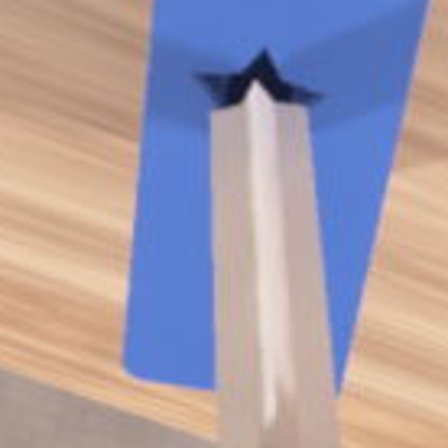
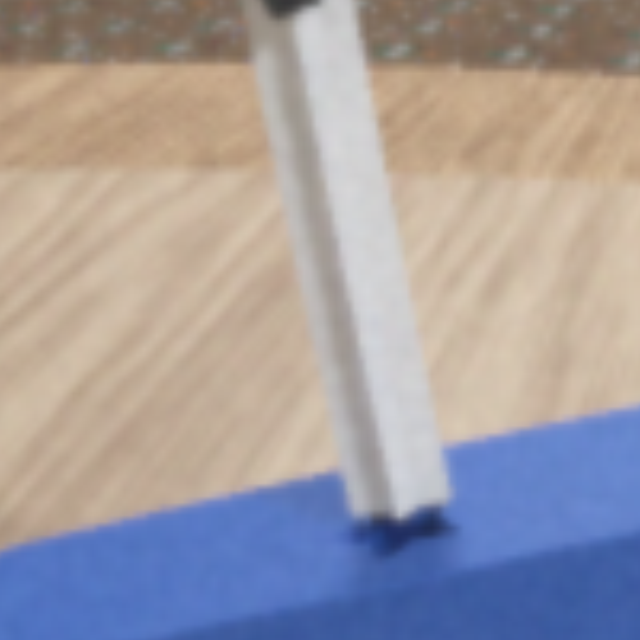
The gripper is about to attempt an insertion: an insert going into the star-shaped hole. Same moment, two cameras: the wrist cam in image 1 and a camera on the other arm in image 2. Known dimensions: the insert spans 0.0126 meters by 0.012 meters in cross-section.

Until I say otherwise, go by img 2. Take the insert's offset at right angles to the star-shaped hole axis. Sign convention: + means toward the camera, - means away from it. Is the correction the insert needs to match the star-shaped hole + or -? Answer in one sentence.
The correction is +.
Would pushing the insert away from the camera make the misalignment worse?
Yes
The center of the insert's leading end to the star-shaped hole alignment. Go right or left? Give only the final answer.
left
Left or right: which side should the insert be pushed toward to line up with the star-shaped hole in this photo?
left
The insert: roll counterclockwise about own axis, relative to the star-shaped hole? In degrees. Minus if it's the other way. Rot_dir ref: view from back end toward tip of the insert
11
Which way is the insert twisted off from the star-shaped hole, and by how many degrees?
Counterclockwise, 11°
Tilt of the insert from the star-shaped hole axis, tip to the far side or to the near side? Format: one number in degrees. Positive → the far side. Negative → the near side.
-8
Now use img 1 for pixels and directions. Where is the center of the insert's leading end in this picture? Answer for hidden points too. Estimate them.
(259, 120)
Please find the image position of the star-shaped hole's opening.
(256, 102)
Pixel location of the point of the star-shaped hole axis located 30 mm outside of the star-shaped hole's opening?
(229, 247)
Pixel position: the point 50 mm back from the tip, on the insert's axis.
(276, 397)
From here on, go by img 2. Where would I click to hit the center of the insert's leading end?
(403, 502)
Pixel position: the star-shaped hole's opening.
(398, 523)
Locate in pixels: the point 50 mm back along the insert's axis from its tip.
(320, 107)
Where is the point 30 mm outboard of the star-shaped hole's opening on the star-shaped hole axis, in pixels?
(347, 302)
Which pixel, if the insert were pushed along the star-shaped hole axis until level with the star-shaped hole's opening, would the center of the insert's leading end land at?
(407, 518)
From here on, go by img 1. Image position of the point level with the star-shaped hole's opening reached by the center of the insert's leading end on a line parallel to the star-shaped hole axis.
(261, 110)
